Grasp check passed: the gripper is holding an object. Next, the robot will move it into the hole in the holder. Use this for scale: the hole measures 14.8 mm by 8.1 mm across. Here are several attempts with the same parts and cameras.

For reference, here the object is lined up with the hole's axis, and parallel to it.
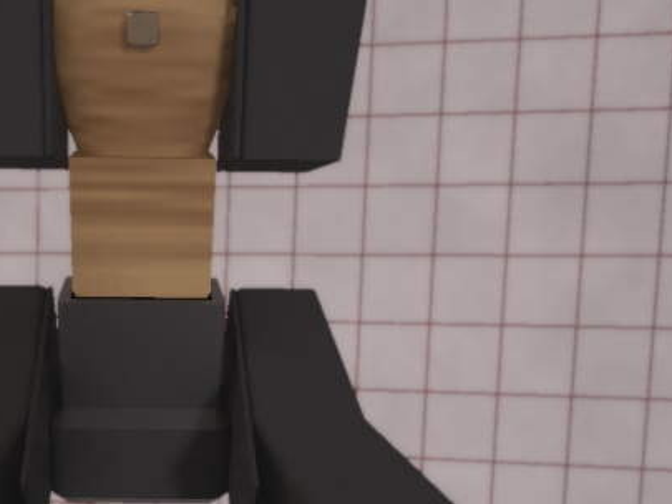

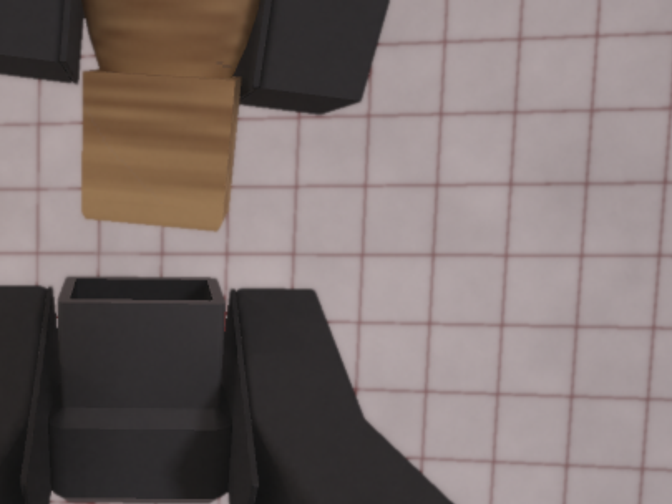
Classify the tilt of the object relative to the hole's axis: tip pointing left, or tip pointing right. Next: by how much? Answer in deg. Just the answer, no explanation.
2° left

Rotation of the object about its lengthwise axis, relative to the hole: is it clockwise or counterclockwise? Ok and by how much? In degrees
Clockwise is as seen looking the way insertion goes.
12° clockwise

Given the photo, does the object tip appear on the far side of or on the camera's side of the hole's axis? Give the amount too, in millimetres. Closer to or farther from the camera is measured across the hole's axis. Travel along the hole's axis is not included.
0.2 mm to the far side
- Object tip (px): (157, 217)
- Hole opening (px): (141, 289)
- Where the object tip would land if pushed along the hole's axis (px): (155, 288)
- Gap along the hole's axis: 7.5 mm

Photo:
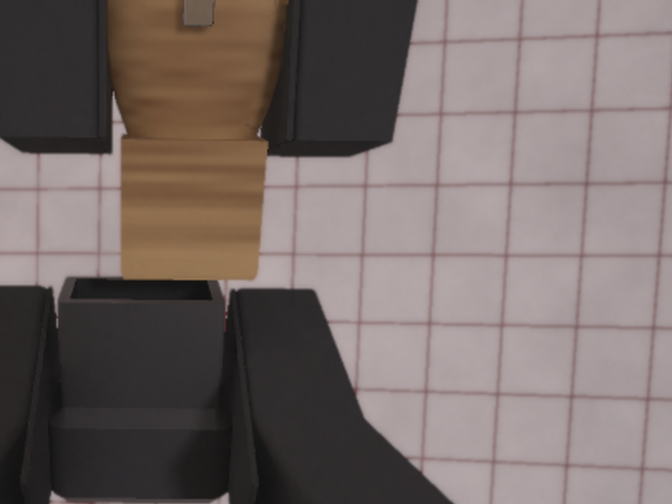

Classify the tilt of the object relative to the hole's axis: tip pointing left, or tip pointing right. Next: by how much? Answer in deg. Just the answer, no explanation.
0°

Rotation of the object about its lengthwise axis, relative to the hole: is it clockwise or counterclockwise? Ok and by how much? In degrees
0°

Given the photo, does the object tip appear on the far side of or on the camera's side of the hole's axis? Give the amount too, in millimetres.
1.0 mm to the far side
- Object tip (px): (187, 271)
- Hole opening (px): (141, 289)
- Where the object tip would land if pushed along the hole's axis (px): (186, 287)
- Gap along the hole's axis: 1.8 mm

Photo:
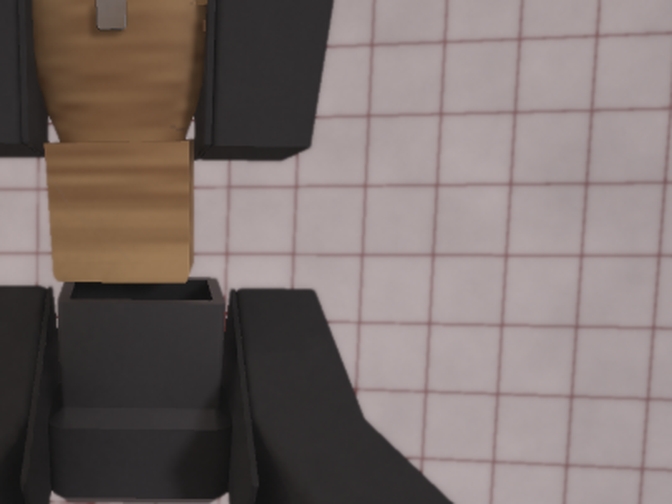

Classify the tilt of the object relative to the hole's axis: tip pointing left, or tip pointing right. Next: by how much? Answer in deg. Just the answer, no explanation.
2° right

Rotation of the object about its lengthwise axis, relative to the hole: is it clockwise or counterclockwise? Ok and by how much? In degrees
8° clockwise

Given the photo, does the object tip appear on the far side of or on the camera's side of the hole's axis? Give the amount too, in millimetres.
0.7 mm to the far side
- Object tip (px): (125, 275)
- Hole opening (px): (141, 289)
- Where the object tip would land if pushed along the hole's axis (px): (125, 287)
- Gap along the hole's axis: 1.3 mm

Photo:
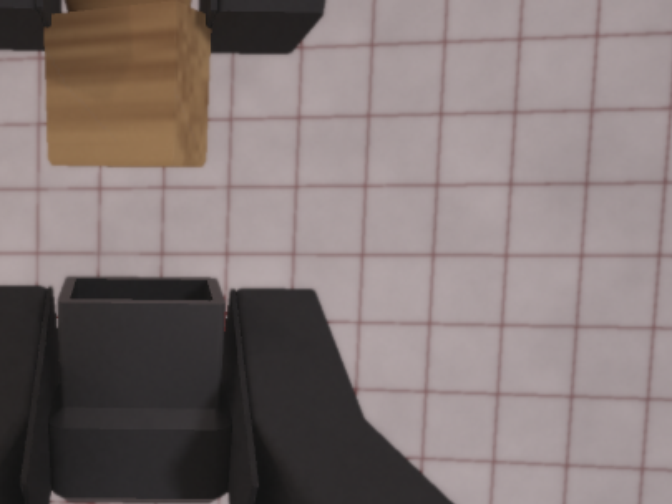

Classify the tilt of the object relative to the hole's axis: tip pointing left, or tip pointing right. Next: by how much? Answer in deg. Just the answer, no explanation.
0°

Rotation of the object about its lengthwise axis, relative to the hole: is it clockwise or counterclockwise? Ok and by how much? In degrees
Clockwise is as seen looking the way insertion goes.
29° clockwise

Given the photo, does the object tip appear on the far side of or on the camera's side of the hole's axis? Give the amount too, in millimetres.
0.0 mm
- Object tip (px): (126, 166)
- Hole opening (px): (141, 289)
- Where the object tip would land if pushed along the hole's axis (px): (126, 289)
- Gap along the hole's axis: 12.6 mm

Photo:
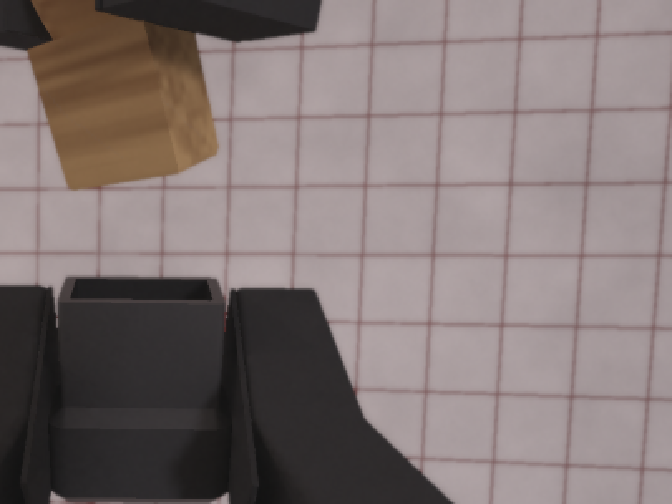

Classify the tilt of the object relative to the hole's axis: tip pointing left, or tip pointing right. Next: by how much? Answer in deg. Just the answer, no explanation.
15° right

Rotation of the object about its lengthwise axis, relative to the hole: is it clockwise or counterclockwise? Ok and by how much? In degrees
36° clockwise

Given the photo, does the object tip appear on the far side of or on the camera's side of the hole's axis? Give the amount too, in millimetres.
0.2 mm to the camera's side
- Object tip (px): (142, 173)
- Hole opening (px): (141, 289)
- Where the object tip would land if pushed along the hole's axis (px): (141, 289)
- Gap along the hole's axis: 12.0 mm

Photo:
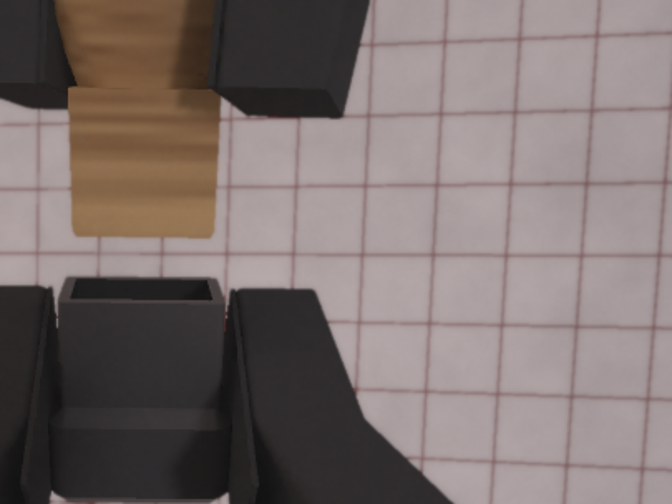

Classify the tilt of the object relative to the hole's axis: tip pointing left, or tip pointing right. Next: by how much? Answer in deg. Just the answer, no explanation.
0°

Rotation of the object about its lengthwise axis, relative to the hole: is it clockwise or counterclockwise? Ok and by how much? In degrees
0°

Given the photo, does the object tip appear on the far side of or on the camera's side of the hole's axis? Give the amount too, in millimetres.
0.0 mm
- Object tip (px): (143, 230)
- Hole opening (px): (141, 289)
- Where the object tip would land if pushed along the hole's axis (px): (142, 289)
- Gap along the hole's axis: 6.3 mm

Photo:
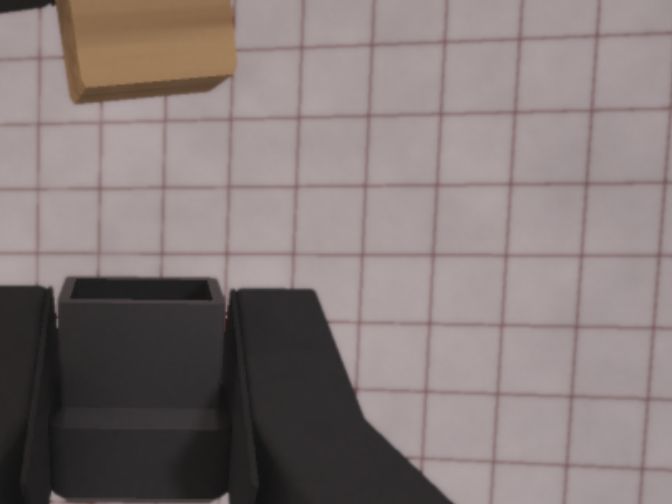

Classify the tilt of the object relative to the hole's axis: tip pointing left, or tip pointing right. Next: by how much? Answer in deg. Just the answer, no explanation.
8° right

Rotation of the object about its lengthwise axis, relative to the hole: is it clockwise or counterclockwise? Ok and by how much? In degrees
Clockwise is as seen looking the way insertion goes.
14° counterclockwise

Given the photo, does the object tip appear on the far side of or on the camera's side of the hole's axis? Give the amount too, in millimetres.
3.8 mm to the camera's side
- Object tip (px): (151, 90)
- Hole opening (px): (141, 289)
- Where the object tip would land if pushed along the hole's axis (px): (149, 299)
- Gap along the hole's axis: 19.9 mm
